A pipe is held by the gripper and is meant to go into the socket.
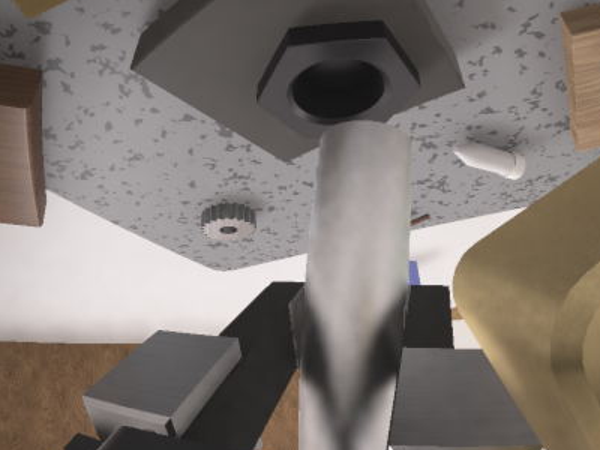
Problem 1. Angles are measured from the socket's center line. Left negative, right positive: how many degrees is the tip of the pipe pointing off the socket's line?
11°

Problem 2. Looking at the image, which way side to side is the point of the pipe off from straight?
Right

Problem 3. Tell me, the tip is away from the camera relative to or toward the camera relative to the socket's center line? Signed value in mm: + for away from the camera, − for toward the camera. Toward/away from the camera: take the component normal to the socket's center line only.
-1.7

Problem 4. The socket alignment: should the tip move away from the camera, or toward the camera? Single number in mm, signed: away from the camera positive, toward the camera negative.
1.7

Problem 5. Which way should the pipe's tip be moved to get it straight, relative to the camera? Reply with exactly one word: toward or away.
away
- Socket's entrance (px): (339, 94)
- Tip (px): (366, 145)
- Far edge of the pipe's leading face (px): (368, 165)
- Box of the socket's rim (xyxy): [292, 62, 385, 122]
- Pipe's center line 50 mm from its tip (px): (356, 296)
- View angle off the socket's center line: 50 degrees
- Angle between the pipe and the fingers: 60 degrees
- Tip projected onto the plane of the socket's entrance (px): (359, 89)
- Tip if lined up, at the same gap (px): (344, 150)
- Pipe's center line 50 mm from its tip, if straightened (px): (388, 291)
